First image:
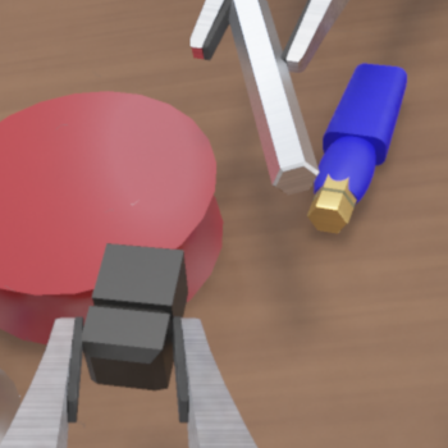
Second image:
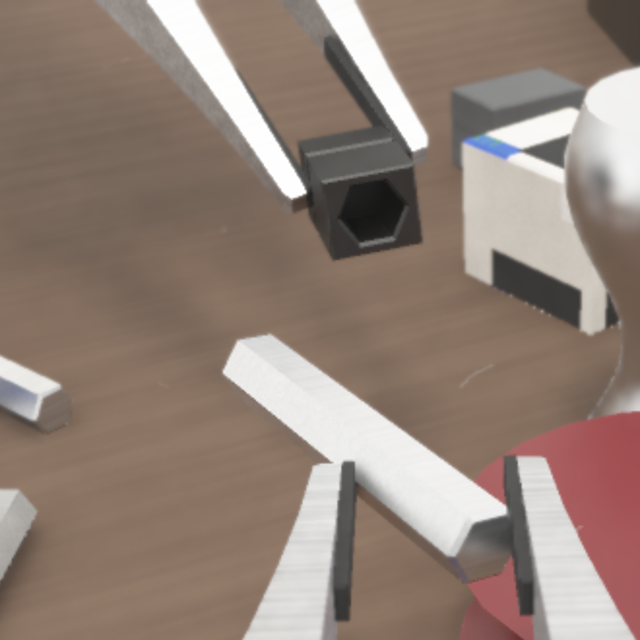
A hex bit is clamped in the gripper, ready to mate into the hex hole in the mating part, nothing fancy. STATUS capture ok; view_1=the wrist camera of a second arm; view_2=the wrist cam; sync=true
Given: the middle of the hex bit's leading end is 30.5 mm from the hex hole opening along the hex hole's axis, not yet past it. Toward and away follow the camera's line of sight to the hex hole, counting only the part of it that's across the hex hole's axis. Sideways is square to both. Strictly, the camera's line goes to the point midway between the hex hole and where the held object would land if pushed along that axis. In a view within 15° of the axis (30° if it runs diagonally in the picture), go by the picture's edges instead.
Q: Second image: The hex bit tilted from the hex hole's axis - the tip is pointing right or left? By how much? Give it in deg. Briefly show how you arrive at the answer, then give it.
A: Tip at [253, 365]
50 mm back along its center line: [446, 515]
If it were straight, that would be at [315, 544]
The difference has a component of 128.8 px right
At about 8.94 px/mm, that's 128.8 / 8.94 = 14.4 mm
Its rear end leans asin(14.4 / 50) = 17° that way, so its tip points left
Answer: 17 degrees left

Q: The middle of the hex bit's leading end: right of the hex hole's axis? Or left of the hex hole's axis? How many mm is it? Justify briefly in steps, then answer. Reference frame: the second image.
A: Tip at [253, 365], hex hole at [373, 213]
Gap along the axis ≈ 30.5 mm
Pushed straight in, it lands at [225, 286]
Its miss has a component of 164.7 px left
Scale that way ≈ 6.52 px/mm
Offset = 164.7 / 6.52 = 25.3 mm
Answer: 25.3 mm left

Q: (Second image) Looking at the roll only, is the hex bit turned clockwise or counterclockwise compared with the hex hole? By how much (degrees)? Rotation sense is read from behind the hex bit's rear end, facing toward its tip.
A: 9 degrees clockwise
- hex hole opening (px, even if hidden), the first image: [148, 266]
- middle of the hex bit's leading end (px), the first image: [296, 180]
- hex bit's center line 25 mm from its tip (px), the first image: [273, 99]
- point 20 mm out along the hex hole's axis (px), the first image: [167, 187]
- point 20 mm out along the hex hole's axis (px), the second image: [401, 257]
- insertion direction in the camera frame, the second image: [-0.22, -0.48, 0.85]
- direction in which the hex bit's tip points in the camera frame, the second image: [-0.51, -0.42, 0.75]
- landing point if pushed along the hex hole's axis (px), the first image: [277, 300]
